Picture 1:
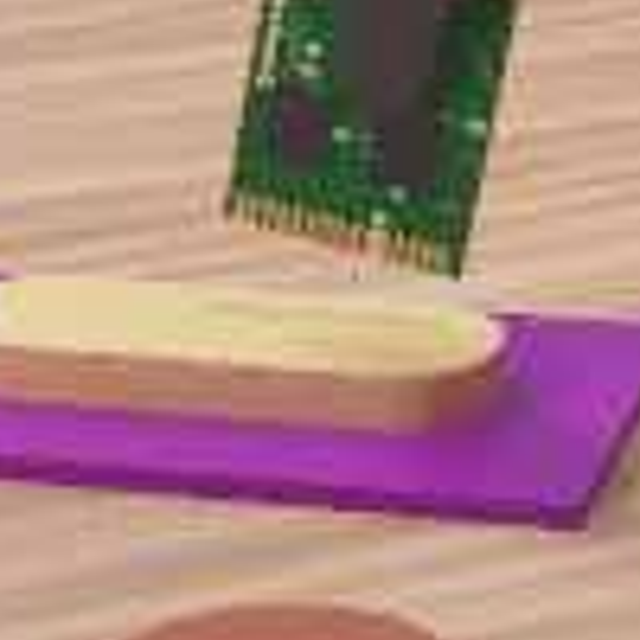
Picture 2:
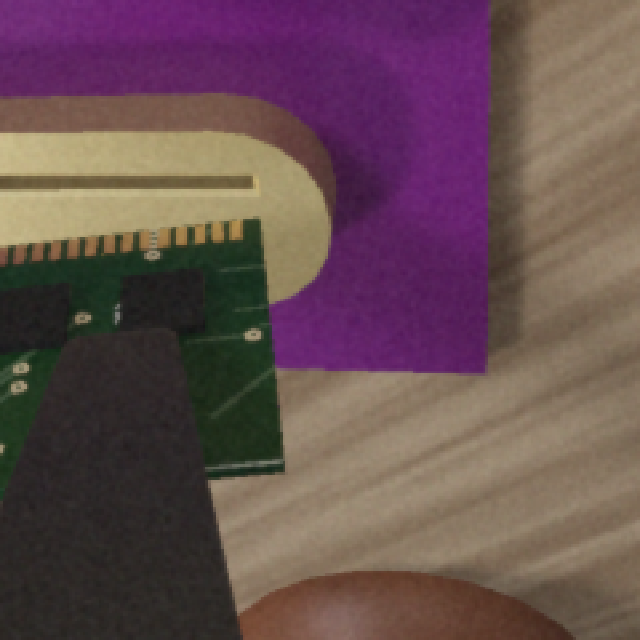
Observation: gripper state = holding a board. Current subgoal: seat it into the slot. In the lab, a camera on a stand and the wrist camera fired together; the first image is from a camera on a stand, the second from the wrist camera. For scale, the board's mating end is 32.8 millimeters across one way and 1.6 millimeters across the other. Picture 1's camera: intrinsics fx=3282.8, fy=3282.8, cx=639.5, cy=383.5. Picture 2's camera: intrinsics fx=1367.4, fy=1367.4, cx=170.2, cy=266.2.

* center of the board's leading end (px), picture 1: (341, 247)
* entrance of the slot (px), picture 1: (326, 315)
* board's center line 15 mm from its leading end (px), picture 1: (362, 139)
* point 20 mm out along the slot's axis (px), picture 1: (321, 172)
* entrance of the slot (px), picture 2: (113, 186)
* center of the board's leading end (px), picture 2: (114, 238)
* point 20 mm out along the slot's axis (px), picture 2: (72, 299)
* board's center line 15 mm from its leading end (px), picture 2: (109, 320)
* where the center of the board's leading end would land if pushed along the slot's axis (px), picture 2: (132, 185)
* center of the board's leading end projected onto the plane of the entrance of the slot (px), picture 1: (343, 316)
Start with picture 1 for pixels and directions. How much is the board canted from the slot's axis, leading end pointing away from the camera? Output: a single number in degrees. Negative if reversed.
-1
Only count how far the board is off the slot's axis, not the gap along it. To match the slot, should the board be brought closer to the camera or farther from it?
Farther
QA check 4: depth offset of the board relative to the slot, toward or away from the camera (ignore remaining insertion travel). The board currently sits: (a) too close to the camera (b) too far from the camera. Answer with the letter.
a
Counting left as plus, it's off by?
-2.3 mm
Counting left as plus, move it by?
2.3 mm
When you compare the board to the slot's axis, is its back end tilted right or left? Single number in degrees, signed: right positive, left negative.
12
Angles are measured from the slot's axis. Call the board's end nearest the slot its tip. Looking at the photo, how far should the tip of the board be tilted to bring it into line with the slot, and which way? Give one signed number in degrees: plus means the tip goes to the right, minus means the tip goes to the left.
12°
